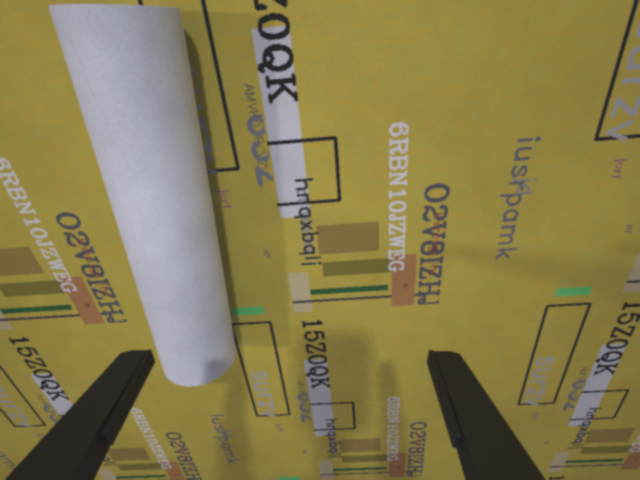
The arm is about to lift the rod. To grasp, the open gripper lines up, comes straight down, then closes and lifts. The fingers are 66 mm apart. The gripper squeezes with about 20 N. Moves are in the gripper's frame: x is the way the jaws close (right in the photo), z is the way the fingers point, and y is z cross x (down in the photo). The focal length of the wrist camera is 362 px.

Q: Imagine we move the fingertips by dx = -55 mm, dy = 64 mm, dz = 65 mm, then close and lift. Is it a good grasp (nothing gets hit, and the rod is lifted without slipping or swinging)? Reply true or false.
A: true

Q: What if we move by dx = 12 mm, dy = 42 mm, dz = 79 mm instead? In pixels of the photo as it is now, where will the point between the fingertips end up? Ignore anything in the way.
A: (332, 289)
